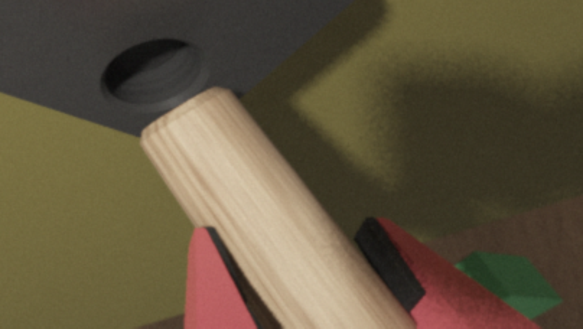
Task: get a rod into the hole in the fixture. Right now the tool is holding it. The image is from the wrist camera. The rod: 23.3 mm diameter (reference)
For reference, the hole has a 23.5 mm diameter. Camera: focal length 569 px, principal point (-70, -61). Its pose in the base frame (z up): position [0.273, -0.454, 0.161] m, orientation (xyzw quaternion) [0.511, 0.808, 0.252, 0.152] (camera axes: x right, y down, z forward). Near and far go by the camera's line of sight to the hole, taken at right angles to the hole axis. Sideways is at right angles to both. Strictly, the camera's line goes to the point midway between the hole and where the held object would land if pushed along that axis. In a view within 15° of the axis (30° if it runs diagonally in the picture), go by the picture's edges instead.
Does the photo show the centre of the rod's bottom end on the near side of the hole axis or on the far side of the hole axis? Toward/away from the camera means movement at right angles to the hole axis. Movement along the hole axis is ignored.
near side

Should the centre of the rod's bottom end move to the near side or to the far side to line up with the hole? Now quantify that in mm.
far side, 1.6 mm

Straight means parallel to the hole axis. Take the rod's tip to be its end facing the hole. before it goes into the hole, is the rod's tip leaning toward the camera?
yes

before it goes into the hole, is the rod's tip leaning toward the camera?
yes

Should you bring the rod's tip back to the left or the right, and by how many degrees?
The right, 13°

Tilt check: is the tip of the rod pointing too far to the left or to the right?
left

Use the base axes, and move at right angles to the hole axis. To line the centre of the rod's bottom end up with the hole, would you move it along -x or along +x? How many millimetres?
+x, 2.6 mm

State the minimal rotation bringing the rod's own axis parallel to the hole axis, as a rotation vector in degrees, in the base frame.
[33, -8, 0]

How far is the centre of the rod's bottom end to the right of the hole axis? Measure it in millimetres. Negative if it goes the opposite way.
2.0

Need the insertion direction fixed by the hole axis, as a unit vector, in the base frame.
[0.00, 0.00, -1.00]
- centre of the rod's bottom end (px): (178, 109)
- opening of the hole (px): (154, 77)
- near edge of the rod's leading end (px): (183, 103)
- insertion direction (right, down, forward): [-0.01, -0.56, 0.83]
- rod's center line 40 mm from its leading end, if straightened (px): (267, 302)
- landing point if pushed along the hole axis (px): (161, 71)
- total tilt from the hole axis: 34°
